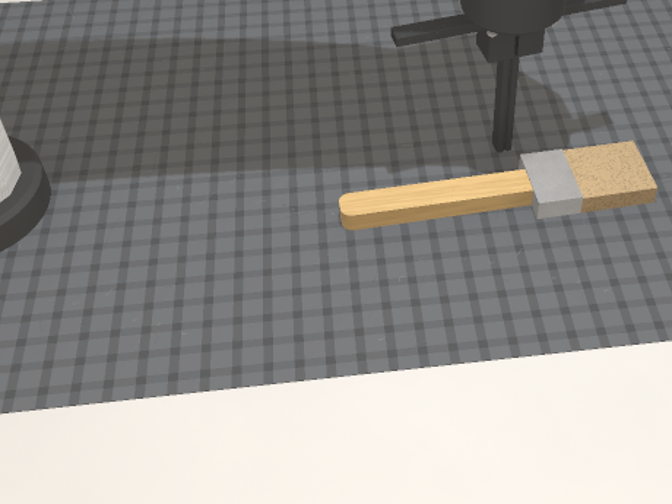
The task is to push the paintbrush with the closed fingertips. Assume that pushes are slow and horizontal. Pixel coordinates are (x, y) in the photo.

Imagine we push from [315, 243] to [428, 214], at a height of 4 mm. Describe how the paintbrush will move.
It slides along with almost no turn.
